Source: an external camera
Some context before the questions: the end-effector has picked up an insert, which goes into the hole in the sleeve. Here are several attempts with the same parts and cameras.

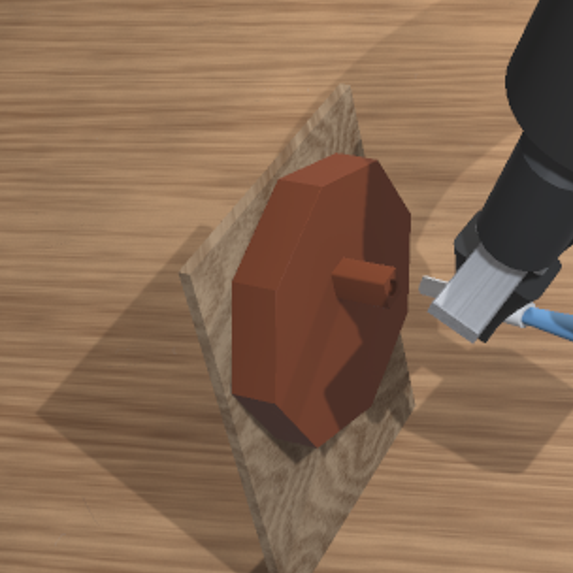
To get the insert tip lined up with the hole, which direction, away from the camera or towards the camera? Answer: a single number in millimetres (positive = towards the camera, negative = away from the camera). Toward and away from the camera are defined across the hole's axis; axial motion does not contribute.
1.2
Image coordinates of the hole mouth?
(392, 288)
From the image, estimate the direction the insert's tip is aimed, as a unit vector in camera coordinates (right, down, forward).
[-0.88, -0.19, 0.43]

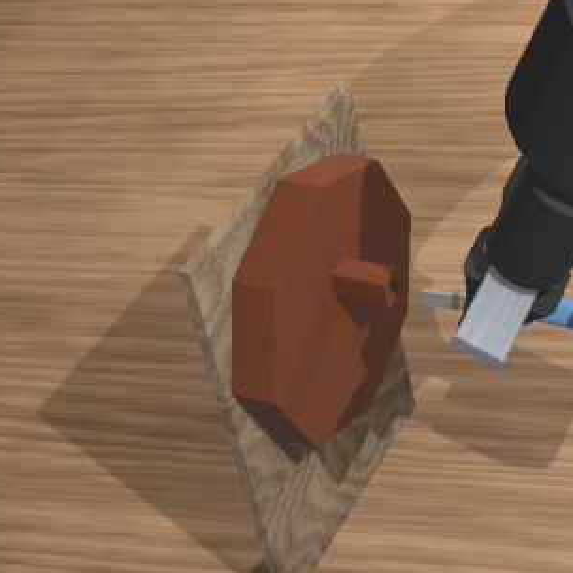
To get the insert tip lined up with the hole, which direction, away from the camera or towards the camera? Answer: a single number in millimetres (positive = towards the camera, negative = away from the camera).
0.9
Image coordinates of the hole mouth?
(392, 288)
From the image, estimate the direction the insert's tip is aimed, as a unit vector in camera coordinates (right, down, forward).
[-0.95, -0.06, 0.30]

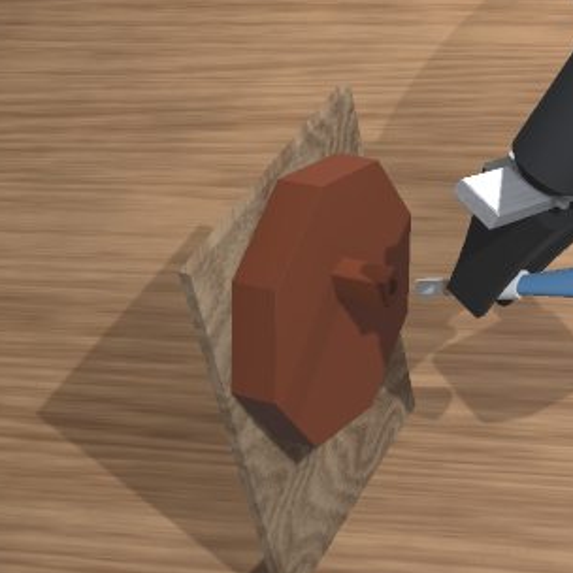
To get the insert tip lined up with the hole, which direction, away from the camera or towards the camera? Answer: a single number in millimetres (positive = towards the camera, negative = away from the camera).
-1.4
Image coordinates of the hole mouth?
(392, 288)
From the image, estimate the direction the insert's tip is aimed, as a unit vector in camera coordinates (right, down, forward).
[-0.87, 0.09, 0.49]

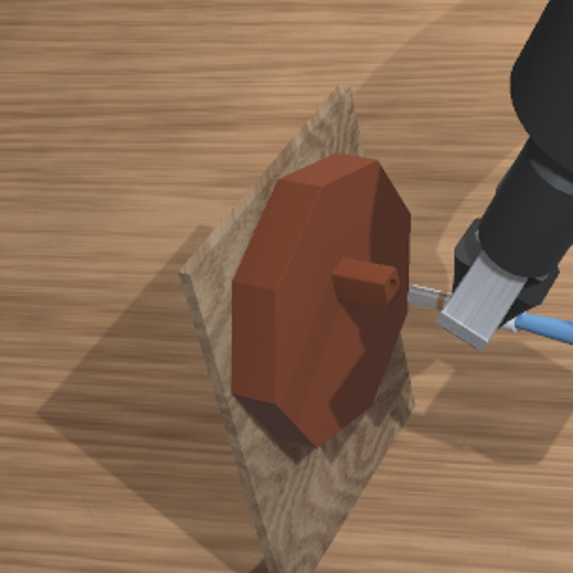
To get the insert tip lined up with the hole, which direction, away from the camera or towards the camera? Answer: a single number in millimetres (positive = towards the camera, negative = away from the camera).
1.4
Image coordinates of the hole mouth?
(392, 288)
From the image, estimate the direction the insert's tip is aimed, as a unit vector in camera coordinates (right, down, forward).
[-0.92, -0.16, 0.36]

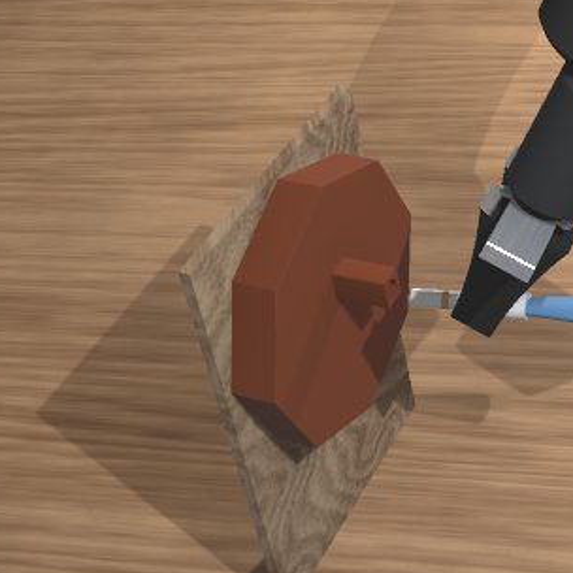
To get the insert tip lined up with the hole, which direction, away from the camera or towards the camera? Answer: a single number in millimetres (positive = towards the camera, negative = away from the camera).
2.1
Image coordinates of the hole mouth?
(392, 288)
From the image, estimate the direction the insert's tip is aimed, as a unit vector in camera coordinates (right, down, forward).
[-0.97, -0.04, 0.22]

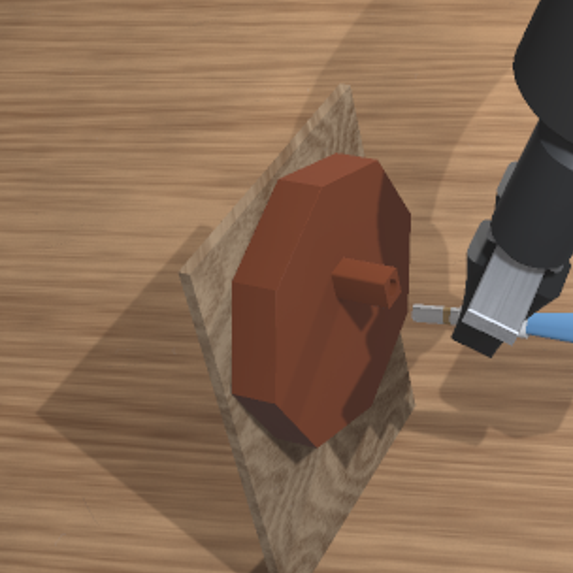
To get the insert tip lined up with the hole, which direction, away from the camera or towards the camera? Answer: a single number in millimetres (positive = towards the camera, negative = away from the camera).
-0.6
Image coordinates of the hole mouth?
(392, 288)
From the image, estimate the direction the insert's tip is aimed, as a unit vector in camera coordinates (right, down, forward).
[-0.96, -0.04, 0.28]

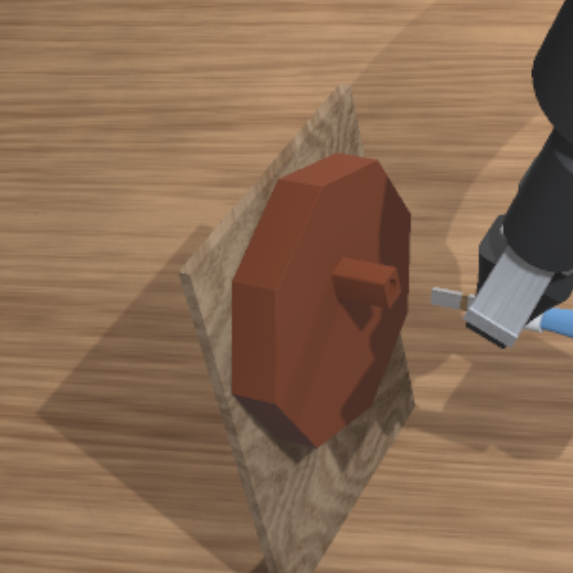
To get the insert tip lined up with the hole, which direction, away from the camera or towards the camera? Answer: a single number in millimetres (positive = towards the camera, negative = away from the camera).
0.0
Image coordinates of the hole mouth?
(392, 288)
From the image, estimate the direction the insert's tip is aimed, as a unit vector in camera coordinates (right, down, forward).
[-0.92, -0.13, 0.36]

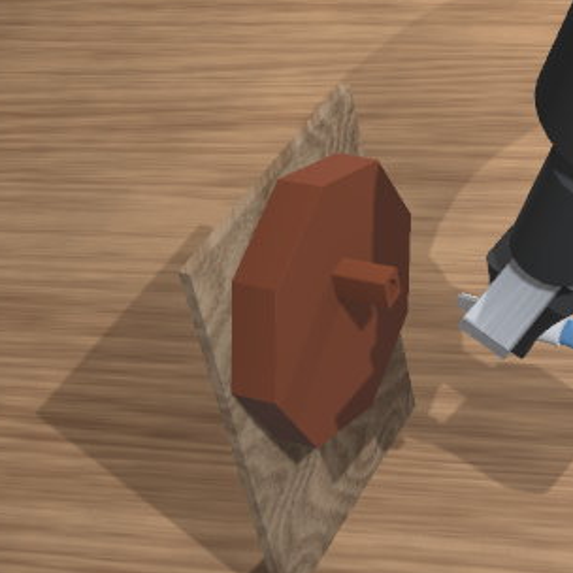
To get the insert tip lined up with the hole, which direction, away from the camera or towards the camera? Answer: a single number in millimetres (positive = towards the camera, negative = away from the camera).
2.0
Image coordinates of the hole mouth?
(392, 288)
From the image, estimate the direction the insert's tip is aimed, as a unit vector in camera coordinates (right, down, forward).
[-0.86, -0.18, 0.48]
